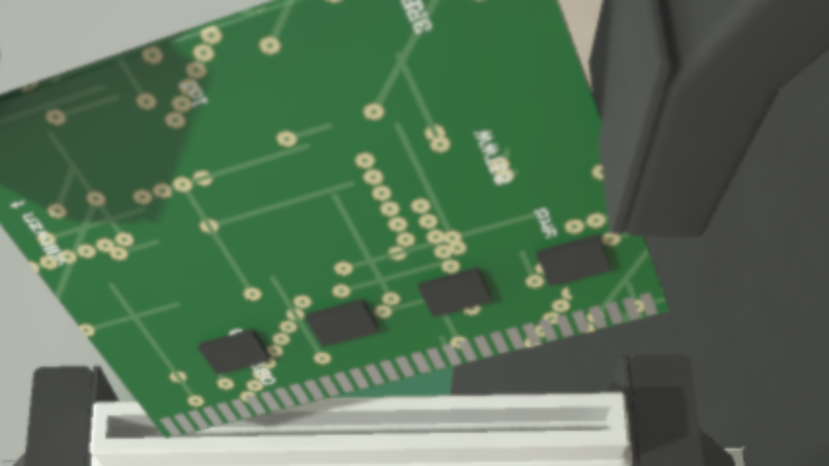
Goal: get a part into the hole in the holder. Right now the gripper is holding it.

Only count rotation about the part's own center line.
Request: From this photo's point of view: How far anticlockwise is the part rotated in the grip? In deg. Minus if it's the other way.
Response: -1
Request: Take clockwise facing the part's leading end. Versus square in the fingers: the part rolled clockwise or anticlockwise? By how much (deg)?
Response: 1° anticlockwise
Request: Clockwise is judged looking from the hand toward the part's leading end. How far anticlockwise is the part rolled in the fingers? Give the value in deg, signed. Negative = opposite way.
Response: -1
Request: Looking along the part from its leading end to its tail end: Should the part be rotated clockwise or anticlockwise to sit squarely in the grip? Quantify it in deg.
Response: 1° clockwise
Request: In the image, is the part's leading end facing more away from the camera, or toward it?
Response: away
